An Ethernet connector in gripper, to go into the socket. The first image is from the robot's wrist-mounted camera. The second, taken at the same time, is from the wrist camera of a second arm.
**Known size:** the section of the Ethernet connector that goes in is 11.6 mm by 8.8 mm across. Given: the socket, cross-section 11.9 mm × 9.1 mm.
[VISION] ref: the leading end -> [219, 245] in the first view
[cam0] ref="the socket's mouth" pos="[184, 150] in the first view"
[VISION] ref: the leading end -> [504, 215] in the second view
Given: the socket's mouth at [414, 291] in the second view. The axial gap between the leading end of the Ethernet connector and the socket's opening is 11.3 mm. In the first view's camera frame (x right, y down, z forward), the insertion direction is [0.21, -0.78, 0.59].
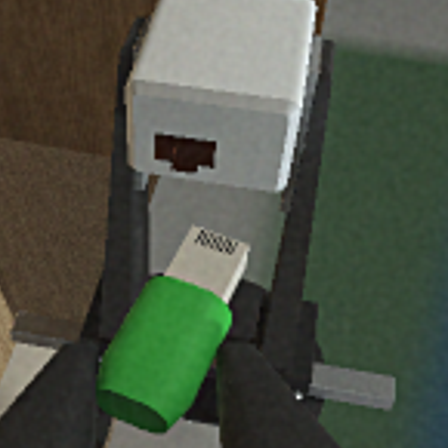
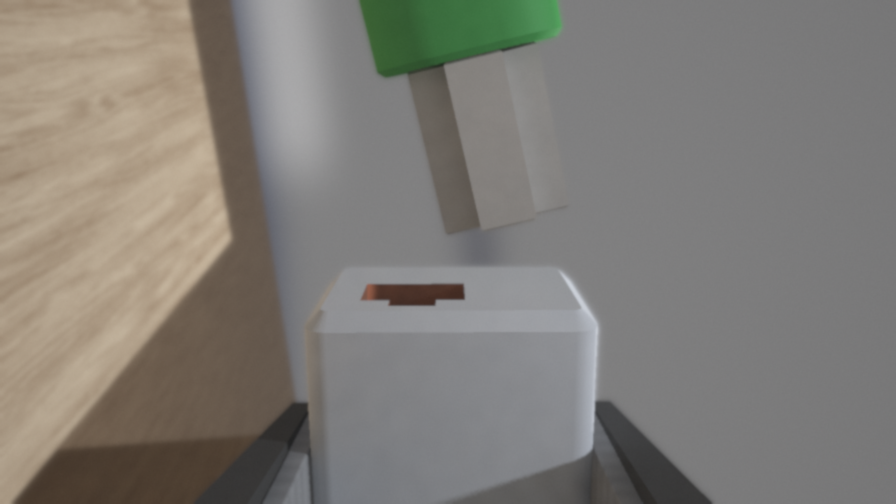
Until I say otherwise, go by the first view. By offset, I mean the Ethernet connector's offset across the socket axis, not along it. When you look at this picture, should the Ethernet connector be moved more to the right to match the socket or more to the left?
left
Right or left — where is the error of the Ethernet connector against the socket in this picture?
Right
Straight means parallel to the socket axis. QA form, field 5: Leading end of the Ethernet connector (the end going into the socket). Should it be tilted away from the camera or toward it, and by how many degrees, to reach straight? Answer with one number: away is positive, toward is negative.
2°
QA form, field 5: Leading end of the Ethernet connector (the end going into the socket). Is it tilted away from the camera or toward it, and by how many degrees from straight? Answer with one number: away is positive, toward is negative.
-2°
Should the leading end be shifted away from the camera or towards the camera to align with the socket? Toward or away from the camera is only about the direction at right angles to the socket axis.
Towards
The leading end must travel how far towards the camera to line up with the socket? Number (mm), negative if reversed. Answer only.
11.5
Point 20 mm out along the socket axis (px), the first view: [163, 226]
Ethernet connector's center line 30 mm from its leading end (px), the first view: [154, 366]
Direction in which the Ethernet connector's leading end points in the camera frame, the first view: [0.42, -0.74, 0.53]
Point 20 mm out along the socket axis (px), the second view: [411, 118]
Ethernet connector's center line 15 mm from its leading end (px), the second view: [470, 57]
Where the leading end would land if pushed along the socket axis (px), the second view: [503, 326]
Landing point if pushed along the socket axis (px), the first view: [228, 204]
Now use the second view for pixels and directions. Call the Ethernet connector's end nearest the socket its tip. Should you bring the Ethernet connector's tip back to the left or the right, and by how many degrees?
The left, 13°
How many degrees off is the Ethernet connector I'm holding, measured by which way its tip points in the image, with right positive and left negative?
13°
